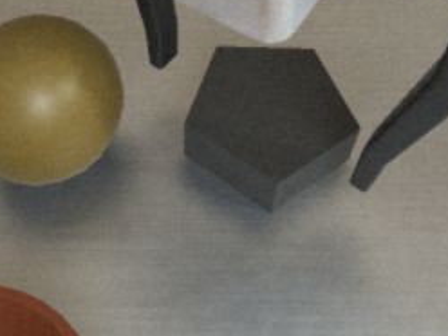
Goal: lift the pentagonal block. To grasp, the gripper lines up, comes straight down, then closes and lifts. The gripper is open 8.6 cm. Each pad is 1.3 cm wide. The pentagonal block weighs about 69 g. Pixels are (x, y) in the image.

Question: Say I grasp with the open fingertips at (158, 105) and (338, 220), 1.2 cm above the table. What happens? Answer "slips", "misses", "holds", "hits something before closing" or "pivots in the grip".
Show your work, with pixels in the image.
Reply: Way in: clear.
The fingers overlap it by 1.2 cm from their tips.
Width at the pads: 5.0 cm
Once gripped, the pads press on it about 20° from head-on.
Weight: about 69 g
Center of mass: (267, 118), 2.3 cm horizontally from the middle of where it's gripped
The pads can hold that.
Answer: holds
